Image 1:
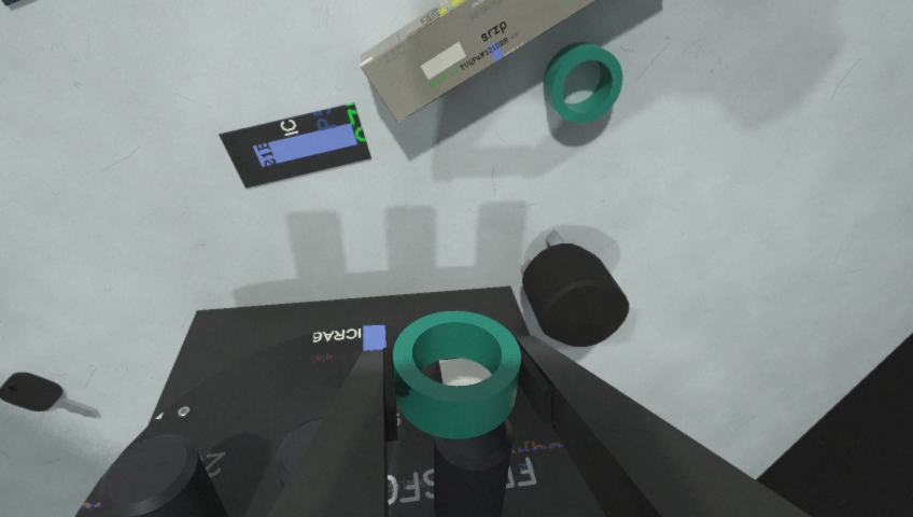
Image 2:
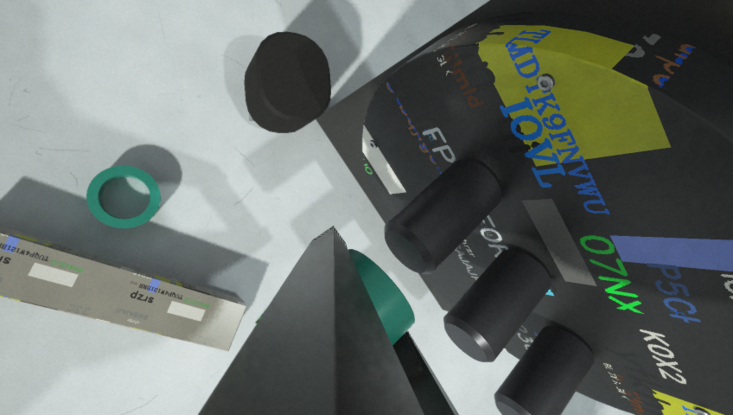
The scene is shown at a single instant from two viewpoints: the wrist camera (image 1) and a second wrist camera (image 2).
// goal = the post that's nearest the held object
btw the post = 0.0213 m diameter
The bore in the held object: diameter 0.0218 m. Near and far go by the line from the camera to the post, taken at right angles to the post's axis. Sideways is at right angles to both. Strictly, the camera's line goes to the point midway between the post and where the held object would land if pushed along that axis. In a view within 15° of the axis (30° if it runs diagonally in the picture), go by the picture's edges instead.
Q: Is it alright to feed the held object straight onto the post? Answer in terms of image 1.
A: No. Swing the held object's rear end 2° closer to the camera, pivoting on its leading end. Shift the held object 5.4 mm right and 3.2 mm closer to the camera. Then slide it straight on.
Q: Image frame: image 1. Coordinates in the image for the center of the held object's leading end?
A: (455, 388)
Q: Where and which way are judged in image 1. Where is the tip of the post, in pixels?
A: (473, 428)
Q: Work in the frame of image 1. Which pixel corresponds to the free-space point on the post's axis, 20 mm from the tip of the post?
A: (477, 377)
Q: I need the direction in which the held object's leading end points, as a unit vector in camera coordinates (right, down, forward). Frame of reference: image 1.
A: [-0.03, 0.84, 0.54]
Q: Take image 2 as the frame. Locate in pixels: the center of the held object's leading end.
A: (379, 286)
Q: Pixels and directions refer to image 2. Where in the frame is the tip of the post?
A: (404, 252)
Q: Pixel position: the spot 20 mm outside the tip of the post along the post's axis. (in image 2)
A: (359, 295)
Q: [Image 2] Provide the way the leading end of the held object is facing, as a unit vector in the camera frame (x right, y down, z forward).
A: [0.72, -0.59, 0.36]
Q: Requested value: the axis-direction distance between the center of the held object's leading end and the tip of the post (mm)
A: 12.0 mm
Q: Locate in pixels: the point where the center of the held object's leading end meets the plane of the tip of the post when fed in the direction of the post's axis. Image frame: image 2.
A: (404, 262)
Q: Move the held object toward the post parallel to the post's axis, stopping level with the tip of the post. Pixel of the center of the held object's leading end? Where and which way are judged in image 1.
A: (454, 417)
